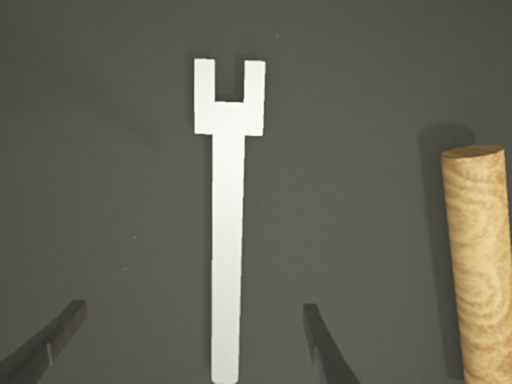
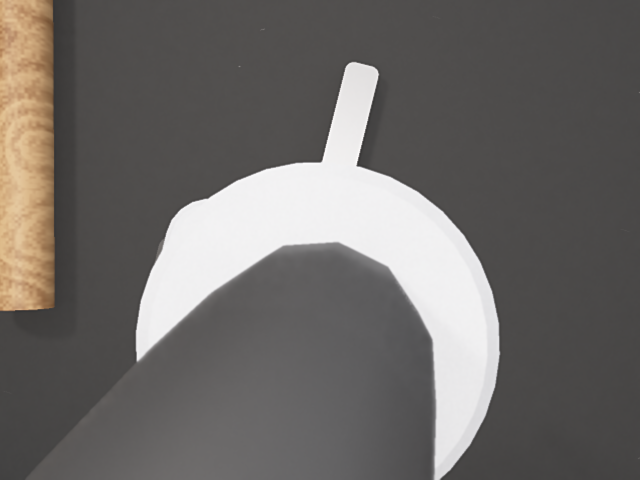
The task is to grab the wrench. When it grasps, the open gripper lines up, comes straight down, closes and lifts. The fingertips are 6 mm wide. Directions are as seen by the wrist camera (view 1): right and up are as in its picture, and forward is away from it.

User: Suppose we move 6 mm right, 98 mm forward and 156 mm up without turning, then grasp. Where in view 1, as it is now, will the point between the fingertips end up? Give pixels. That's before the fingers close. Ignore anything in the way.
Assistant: (226, 43)

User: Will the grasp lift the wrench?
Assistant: No
